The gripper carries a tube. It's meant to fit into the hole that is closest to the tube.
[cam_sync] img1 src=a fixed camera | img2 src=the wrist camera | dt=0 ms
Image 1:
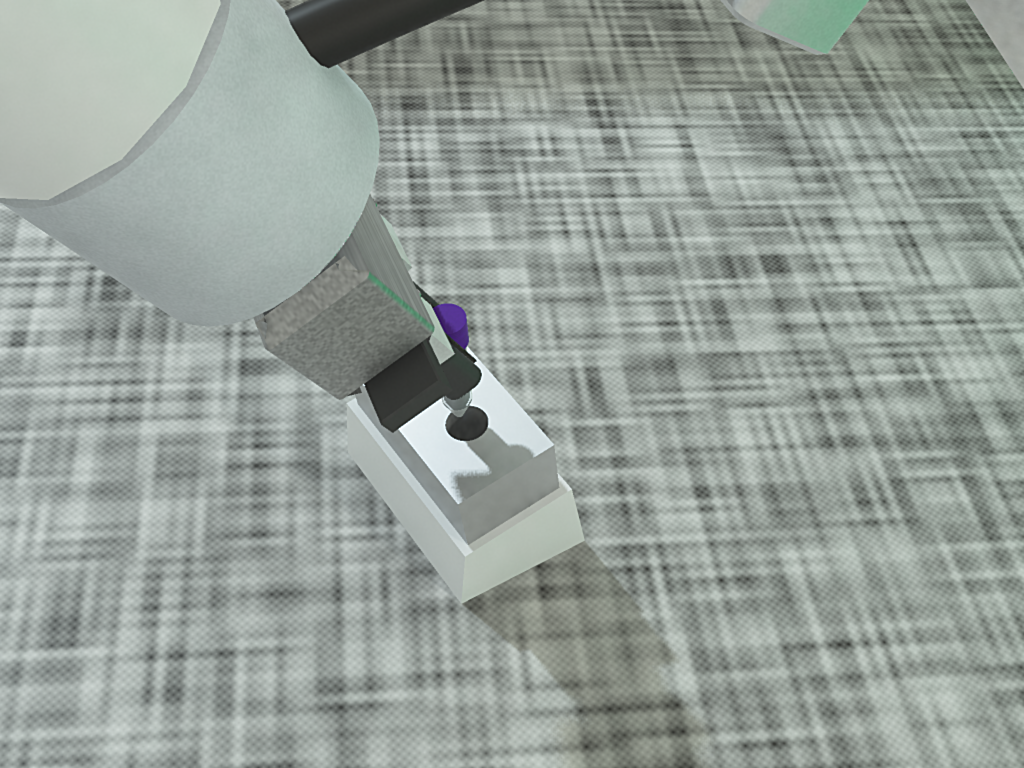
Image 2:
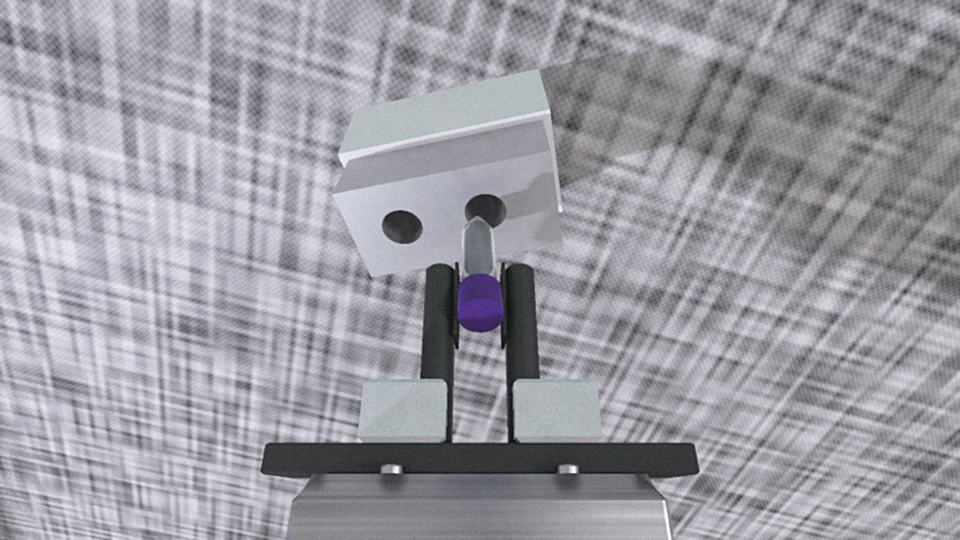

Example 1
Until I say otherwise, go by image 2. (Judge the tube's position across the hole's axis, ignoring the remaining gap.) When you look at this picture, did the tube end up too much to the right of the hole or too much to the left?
left
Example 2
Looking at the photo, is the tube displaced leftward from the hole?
Yes
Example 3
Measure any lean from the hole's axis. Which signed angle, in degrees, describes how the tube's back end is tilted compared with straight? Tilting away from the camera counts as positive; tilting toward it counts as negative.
-2°
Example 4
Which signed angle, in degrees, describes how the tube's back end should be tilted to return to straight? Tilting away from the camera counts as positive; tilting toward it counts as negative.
+2°
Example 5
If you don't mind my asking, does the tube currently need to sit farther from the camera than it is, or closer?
closer
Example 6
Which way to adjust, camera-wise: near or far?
Near.
